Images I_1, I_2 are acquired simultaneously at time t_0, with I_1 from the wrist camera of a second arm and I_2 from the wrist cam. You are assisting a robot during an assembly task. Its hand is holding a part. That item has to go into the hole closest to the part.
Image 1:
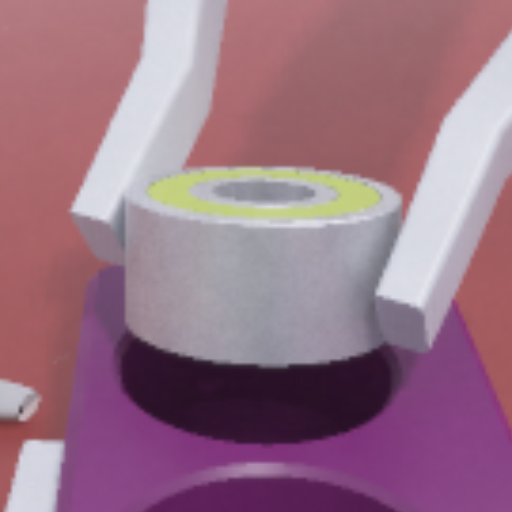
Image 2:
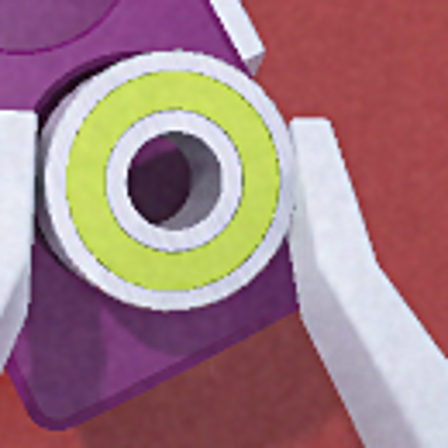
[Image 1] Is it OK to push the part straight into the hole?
Not yet. Swing the part's tail end 10.3° to the near side, pivoting on its leading end. Move the part 3 mm to the near side. Then push it straight in.
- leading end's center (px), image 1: (260, 318)
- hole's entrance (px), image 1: (257, 362)
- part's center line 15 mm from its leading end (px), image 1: (263, 211)
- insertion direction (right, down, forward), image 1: [0.03, 0.88, 0.47]
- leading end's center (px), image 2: (148, 180)
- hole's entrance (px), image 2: (138, 170)
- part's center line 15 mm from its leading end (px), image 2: (170, 180)
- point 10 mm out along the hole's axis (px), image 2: (146, 159)
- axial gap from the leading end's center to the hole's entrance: 5 mm
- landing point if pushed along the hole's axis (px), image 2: (144, 185)
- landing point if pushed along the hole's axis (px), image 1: (258, 352)
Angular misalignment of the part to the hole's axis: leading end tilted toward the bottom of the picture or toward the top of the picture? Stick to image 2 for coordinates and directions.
up
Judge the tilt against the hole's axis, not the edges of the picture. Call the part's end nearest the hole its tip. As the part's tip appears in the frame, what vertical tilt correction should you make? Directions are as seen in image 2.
Tip tilted down
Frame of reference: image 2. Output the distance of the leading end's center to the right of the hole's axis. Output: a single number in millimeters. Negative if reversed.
1
